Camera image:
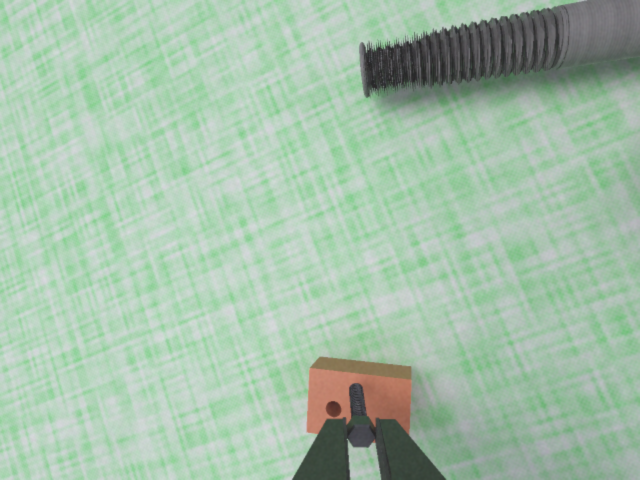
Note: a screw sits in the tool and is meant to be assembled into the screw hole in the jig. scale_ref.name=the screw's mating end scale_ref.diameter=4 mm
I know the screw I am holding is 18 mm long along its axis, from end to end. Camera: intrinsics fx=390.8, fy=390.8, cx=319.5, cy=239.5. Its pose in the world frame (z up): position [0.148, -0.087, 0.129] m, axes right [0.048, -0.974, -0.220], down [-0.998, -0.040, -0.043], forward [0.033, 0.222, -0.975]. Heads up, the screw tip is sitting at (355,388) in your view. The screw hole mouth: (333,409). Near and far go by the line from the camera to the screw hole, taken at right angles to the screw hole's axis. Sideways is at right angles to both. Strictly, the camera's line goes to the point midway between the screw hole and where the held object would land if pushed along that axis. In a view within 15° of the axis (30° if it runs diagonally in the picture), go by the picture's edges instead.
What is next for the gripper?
Swing the screw's tail end 17° left and 11° towards the camera, pivoting on its tip. Shift the screw 3.3 mm left and 10.9 mm away from the camera. Then slide it straight in.
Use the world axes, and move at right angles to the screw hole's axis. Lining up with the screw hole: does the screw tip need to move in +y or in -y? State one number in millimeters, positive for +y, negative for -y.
+7.1
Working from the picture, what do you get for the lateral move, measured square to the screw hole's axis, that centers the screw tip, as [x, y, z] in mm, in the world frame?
[-9.0, 7.1, 0.0]
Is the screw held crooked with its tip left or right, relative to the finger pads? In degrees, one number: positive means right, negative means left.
0
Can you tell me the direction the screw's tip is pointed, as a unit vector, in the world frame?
[0.27, 0.21, -0.94]
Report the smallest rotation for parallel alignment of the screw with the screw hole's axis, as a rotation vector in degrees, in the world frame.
[-12, 16, 0]
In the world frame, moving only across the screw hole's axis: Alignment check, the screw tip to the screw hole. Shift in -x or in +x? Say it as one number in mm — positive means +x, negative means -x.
-9.0
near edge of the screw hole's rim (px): (336,401)
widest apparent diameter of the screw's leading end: 15 px
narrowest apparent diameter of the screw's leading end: 13 px
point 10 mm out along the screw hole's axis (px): (326,423)
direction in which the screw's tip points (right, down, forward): [0.02, -0.24, 0.97]
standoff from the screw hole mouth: 6.7 mm
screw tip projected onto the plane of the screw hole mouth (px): (358,381)
